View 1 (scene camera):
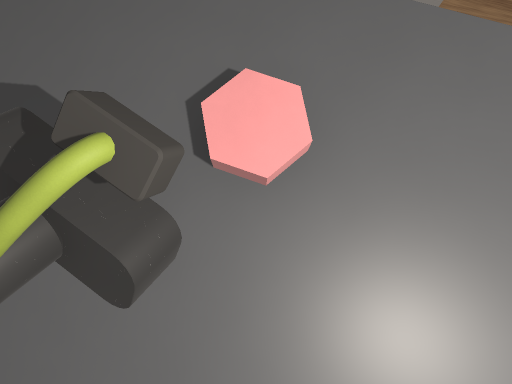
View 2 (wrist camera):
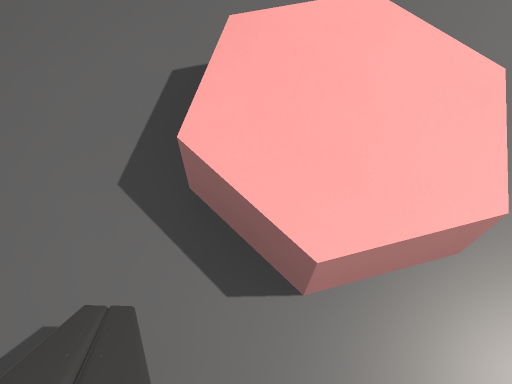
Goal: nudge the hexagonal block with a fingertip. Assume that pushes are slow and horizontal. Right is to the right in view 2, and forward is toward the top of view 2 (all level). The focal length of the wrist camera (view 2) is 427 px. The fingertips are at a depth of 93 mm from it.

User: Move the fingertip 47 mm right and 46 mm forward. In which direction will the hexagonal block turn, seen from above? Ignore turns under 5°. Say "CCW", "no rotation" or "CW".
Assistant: no rotation
